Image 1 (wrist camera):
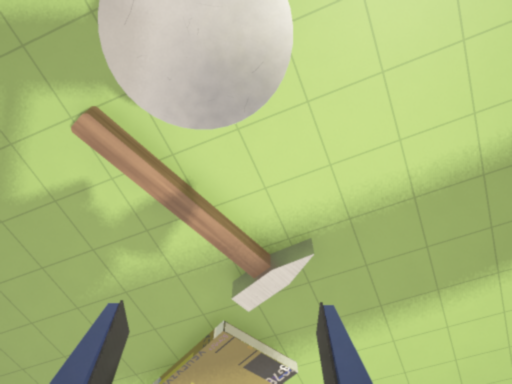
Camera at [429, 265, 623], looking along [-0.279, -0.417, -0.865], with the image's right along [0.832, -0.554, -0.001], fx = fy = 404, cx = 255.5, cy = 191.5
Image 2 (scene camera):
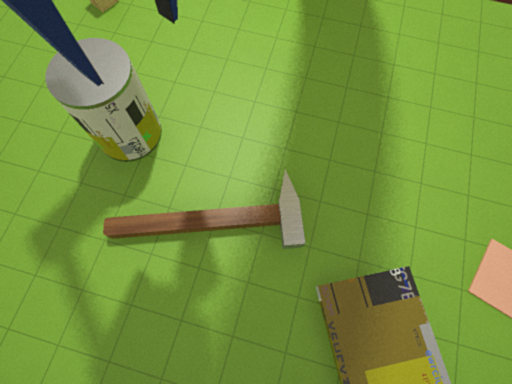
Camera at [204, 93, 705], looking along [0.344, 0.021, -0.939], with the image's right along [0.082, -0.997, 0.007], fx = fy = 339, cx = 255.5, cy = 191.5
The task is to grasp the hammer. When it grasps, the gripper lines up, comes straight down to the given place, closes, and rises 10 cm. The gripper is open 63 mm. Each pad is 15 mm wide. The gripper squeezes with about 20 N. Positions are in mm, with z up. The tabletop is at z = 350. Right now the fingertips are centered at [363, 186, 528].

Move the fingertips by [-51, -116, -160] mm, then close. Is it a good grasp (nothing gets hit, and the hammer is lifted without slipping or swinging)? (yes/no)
yes

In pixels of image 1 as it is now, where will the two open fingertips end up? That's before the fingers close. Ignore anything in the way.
[230, 274] and [306, 275]

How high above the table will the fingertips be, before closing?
18 mm

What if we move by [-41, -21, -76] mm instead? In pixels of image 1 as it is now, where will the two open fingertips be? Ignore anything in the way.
[136, 261] and [252, 262]

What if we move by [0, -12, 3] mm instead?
[149, 344] and [336, 345]

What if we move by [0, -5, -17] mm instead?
[147, 289] and [318, 290]

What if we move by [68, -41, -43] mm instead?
[344, 232] and [494, 234]
